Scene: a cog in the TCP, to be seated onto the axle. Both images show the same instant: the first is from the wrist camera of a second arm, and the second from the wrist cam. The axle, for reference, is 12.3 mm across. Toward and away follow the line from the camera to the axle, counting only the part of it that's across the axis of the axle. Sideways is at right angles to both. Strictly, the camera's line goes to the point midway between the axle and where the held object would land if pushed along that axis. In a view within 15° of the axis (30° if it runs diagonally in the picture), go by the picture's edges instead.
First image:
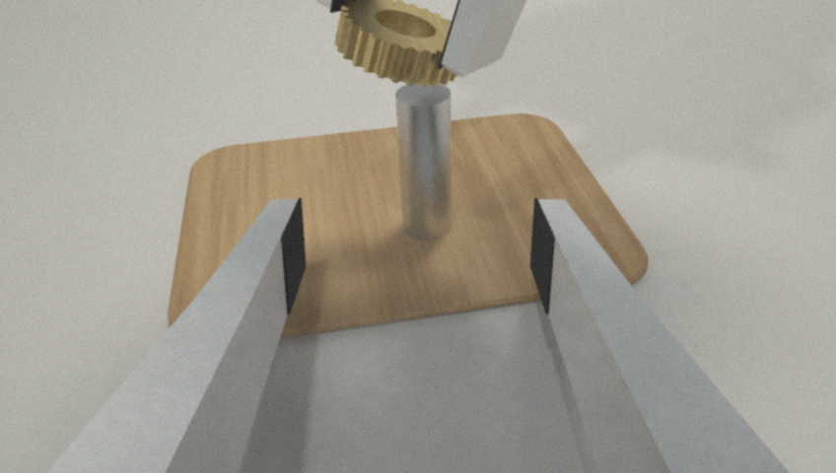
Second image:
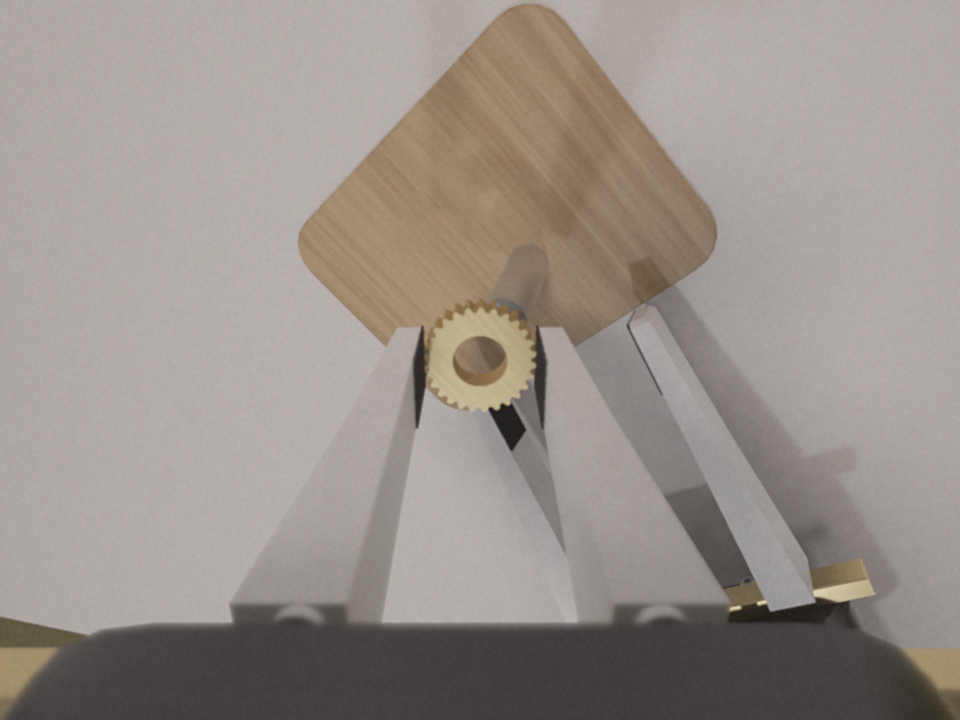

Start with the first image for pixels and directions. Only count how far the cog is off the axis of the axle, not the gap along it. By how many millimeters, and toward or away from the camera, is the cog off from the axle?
1.2 mm toward the camera.

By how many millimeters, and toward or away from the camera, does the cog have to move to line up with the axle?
1.2 mm away from the camera.

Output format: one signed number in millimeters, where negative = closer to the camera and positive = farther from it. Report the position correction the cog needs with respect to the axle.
1.2

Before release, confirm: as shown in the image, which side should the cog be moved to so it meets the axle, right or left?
Right

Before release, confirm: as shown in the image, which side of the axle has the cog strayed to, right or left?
Left

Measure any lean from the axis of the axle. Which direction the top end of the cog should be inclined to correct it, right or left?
It should be inclined to the left.

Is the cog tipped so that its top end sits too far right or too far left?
right

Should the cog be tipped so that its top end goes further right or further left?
left
